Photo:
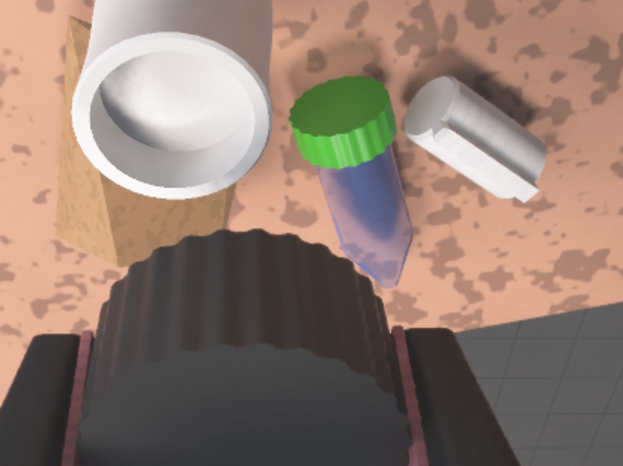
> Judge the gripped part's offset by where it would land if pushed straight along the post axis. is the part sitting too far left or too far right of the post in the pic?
too far right
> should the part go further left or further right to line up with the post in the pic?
further left
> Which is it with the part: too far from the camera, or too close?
Too far from the camera, 12.4 mm.
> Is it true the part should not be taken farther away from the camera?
Yes
